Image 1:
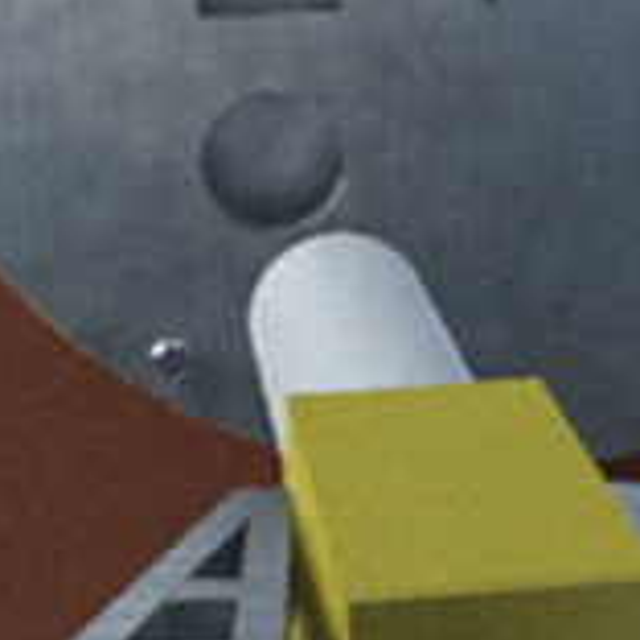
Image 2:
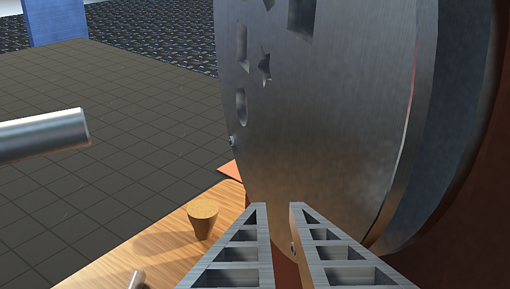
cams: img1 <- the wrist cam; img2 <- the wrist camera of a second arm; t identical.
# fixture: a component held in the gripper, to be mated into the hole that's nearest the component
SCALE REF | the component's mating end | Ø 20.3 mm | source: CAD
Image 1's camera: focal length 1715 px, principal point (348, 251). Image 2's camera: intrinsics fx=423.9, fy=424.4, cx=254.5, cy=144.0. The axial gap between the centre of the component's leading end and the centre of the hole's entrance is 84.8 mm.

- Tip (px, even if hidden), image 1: (337, 314)
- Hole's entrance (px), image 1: (273, 163)
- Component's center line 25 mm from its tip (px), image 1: (372, 402)
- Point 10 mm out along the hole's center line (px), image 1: (274, 177)
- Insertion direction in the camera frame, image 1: [-0.05, -0.26, 0.96]
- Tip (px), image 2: (87, 126)
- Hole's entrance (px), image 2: (241, 105)
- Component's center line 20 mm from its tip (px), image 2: (45, 134)
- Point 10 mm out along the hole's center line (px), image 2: (225, 107)
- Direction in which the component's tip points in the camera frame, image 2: [0.91, -0.23, 0.33]
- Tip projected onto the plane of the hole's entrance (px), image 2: (244, 109)
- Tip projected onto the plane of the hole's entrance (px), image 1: (311, 162)

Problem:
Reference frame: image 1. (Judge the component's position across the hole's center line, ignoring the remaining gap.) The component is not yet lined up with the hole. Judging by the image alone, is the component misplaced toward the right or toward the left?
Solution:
Toward the right

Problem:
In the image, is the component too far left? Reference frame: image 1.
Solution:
No

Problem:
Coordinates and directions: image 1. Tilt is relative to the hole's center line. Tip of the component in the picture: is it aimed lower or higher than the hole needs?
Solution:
higher

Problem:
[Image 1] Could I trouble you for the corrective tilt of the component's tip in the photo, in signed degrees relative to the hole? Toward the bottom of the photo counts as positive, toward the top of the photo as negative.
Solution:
+4.2°

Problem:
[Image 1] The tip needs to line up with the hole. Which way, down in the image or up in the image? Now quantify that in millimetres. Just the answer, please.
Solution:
0.2 mm down

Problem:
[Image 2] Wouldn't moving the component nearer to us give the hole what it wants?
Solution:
No

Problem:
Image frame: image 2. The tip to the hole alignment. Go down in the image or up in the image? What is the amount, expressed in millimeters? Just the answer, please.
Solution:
2.5 mm up

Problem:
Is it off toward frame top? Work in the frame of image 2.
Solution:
No
